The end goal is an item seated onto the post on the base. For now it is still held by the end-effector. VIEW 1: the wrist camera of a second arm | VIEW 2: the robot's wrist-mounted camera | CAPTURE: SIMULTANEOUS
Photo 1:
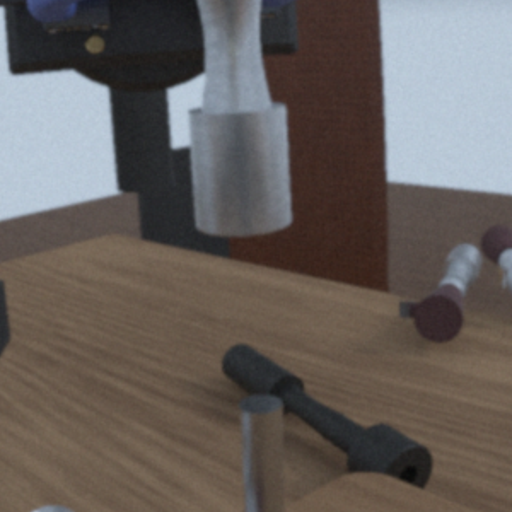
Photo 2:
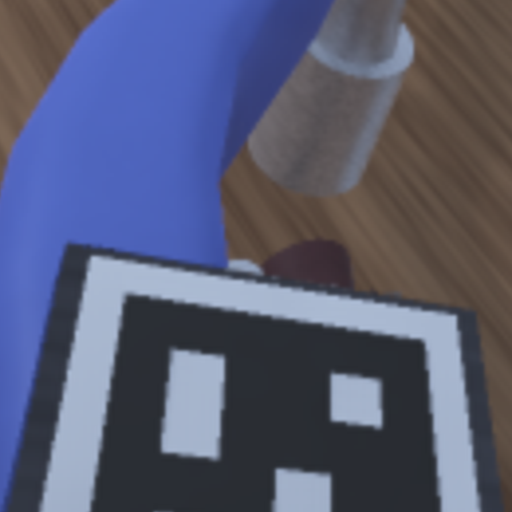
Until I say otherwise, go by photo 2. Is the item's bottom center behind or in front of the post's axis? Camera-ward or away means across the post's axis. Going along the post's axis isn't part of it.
In front

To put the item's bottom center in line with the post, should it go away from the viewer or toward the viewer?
Away
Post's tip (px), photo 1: (260, 404)
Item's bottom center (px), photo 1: (243, 224)
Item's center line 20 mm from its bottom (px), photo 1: (235, 96)
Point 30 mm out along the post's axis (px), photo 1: (251, 224)
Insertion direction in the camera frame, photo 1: [0.07, 0.98, 0.19]
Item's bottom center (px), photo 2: (306, 150)
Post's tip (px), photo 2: (242, 281)
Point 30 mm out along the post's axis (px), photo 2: (307, 115)
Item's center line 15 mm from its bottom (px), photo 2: (344, 55)
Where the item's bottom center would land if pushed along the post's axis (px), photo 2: (241, 312)
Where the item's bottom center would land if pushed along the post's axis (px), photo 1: (252, 392)
